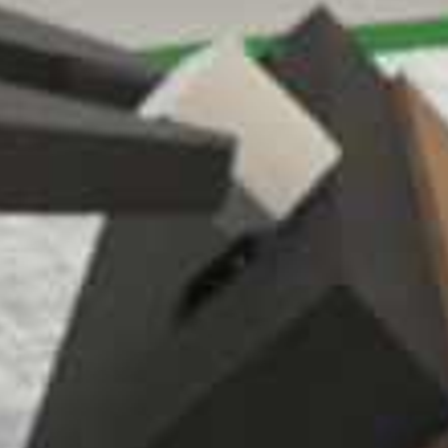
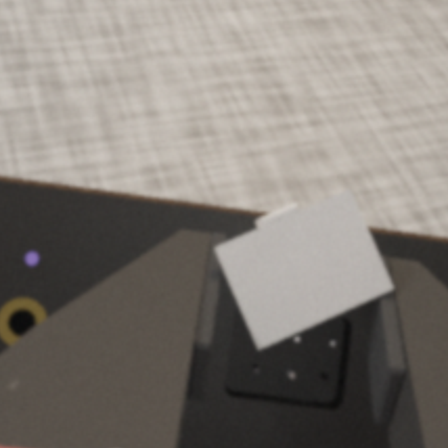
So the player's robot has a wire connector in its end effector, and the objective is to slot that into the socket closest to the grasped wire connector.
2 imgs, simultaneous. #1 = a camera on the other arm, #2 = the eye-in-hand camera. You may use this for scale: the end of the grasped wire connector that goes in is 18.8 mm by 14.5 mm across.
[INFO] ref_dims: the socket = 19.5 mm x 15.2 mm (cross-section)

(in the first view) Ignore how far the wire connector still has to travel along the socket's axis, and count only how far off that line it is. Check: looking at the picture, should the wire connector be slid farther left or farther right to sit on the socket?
Farther left
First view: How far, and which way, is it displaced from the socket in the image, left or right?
14.8 mm right
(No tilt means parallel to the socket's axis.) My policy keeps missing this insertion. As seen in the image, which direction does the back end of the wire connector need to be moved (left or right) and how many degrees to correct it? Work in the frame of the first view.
Right, 2 degrees
